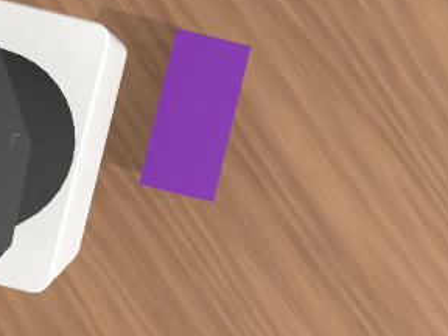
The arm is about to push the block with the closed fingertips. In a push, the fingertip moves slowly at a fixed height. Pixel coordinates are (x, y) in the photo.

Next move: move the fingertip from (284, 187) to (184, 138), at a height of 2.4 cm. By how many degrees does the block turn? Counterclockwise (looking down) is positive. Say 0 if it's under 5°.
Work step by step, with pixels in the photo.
In the photo, it goes mostly left.
The center of mass is at (195, 115).
The push's line passes below the center of mass.
Pushing left, below the center of mass, turns it clockwise.
Answer: -29
